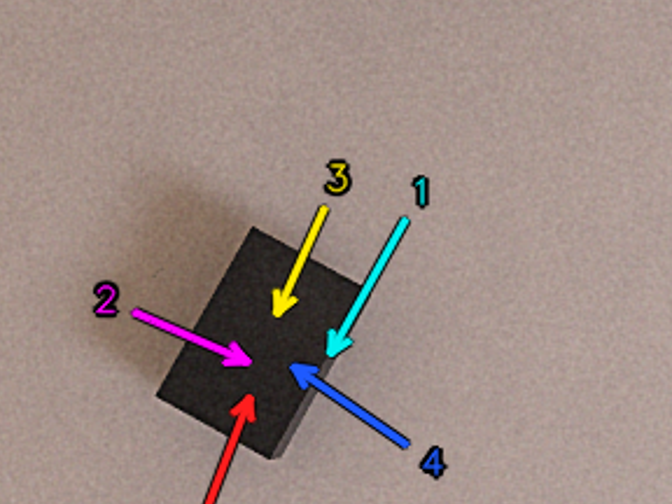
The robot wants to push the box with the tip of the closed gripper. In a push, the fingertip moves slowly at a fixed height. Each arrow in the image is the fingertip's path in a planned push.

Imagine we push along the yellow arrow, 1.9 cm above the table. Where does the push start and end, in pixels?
From (324, 209) to (277, 312)

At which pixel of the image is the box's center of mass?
(266, 344)

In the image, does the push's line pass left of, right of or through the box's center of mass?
Through it

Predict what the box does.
It slides along with almost no turn.
